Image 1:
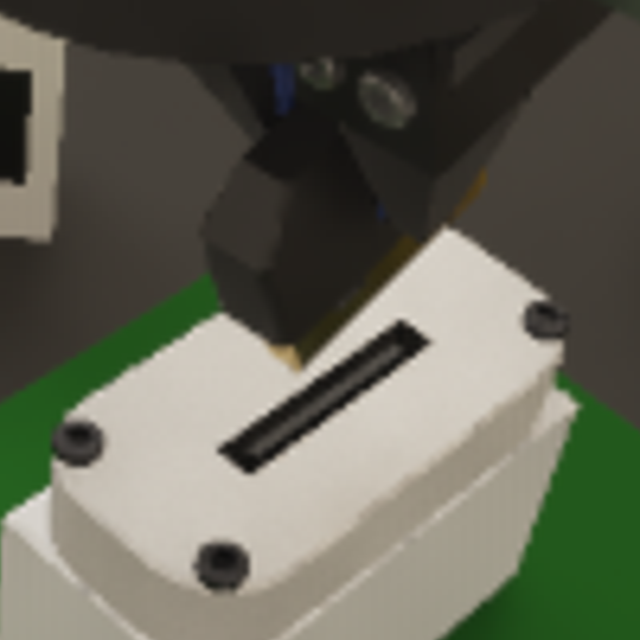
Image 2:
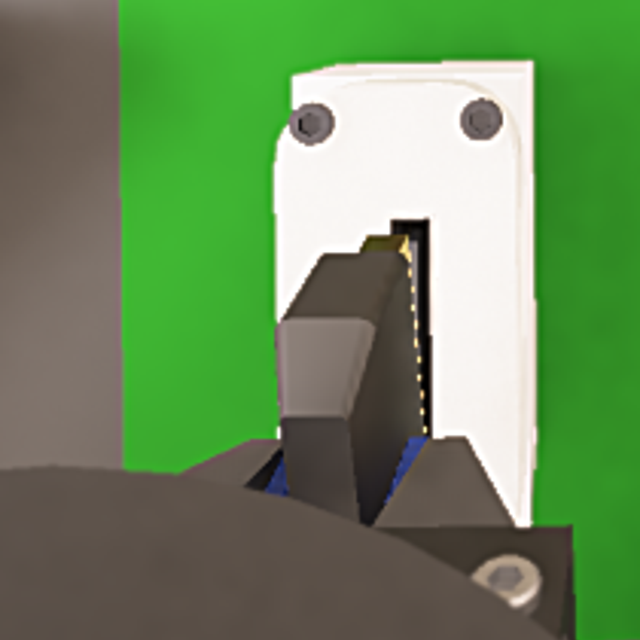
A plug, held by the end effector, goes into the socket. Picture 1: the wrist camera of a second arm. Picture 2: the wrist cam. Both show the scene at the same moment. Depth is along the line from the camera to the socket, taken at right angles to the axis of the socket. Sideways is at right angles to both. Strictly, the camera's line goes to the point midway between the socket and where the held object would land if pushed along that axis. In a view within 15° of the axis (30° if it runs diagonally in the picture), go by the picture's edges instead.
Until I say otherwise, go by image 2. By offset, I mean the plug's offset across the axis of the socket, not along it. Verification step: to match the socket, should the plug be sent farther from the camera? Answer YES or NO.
YES

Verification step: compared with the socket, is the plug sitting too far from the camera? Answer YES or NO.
NO

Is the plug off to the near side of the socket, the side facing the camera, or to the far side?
near

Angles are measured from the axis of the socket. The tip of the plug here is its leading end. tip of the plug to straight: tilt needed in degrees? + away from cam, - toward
+19°

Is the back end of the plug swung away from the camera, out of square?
Yes
